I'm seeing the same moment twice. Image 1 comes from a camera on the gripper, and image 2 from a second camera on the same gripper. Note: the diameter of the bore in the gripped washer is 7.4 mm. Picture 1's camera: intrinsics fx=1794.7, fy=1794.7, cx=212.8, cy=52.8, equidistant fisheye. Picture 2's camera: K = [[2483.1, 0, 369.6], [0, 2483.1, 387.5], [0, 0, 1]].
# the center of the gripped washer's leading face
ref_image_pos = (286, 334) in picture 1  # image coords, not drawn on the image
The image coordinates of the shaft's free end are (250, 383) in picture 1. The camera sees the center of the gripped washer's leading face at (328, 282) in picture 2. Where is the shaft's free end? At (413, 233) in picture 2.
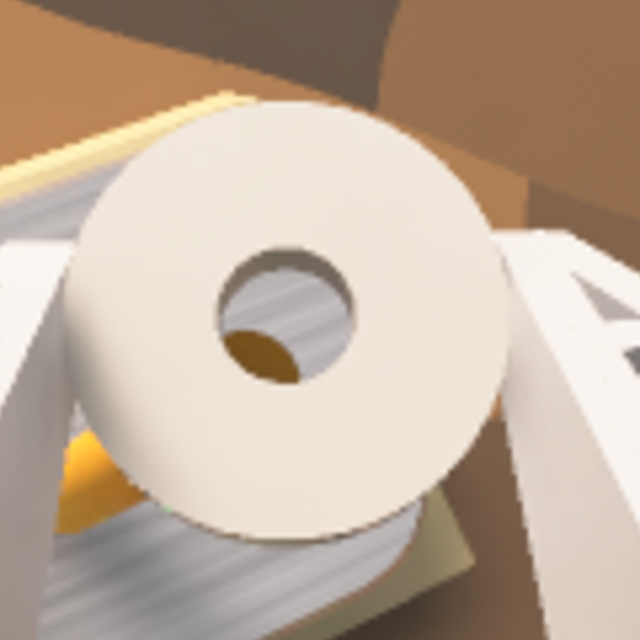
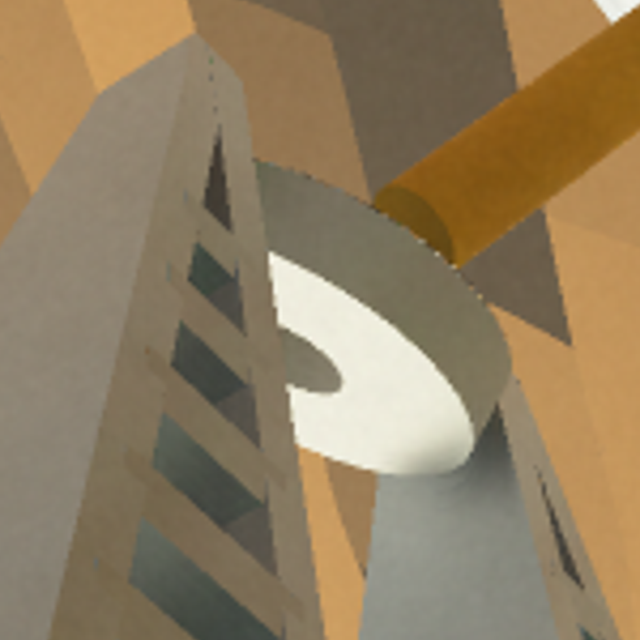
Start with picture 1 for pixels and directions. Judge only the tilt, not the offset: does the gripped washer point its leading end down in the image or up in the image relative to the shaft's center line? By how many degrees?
up, 4°

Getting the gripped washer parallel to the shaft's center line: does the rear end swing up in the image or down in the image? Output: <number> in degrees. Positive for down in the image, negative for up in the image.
-4

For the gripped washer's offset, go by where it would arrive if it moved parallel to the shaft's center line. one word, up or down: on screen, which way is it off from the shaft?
up

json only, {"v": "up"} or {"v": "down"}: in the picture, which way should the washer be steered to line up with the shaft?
{"v": "down"}

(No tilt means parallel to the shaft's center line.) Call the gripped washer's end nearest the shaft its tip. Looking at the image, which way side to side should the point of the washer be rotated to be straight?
Left

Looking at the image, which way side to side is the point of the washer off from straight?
Right
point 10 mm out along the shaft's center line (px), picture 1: (315, 343)
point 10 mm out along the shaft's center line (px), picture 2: (294, 321)
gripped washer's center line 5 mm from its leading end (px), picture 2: (288, 351)
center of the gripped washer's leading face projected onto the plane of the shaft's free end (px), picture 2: (395, 233)
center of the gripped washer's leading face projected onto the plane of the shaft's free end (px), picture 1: (249, 357)

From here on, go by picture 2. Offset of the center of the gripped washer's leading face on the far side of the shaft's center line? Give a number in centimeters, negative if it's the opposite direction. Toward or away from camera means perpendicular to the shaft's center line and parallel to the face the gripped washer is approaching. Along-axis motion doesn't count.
0.14
